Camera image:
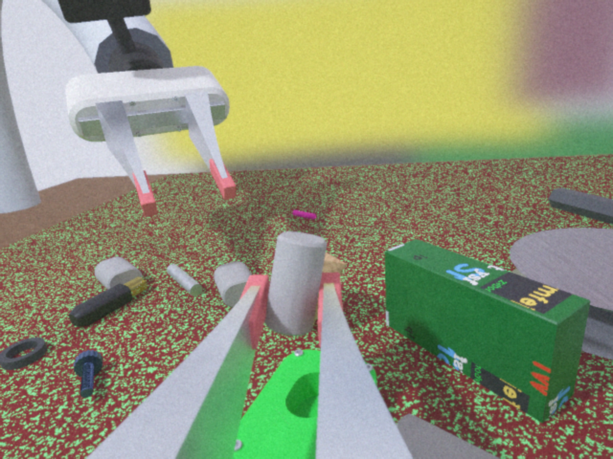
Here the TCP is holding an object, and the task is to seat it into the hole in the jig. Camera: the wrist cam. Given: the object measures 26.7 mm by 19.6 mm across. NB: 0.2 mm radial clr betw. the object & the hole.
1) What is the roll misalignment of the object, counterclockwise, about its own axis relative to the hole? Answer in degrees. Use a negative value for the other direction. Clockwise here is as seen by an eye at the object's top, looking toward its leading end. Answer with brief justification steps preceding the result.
Across its leading end, its midline runs from (268, 320) to (309, 327)
Matched to the hole, that would run from (270, 318) to (307, 330)
So it's rolled about 21° counterclockwise
Answer: +21

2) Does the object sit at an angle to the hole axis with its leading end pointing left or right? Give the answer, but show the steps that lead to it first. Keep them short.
Leading end at (288, 324)
30 mm back along its center line: (300, 253)
If it were straight, that would be at (280, 258)
The difference has a component of 20.6 px right
At about 2.53 px/mm, that's 20.6 / 2.53 = 8.1 mm
Its top leans asin(8.1 / 30) = 16° that way, so its leading end points left
Answer: Left

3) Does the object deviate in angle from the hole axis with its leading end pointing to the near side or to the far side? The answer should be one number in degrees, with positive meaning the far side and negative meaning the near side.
-12

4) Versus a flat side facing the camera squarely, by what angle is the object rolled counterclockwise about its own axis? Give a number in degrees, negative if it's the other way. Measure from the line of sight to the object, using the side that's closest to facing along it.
-1

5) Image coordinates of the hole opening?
(311, 393)

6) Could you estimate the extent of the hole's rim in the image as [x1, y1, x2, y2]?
[285, 372, 336, 417]

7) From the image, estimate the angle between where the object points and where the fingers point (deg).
103

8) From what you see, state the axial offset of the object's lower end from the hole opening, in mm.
36.1

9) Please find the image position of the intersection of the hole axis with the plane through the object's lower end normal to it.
(303, 324)

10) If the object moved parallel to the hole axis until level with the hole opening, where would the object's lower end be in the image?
(297, 392)

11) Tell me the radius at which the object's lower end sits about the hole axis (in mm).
6.4
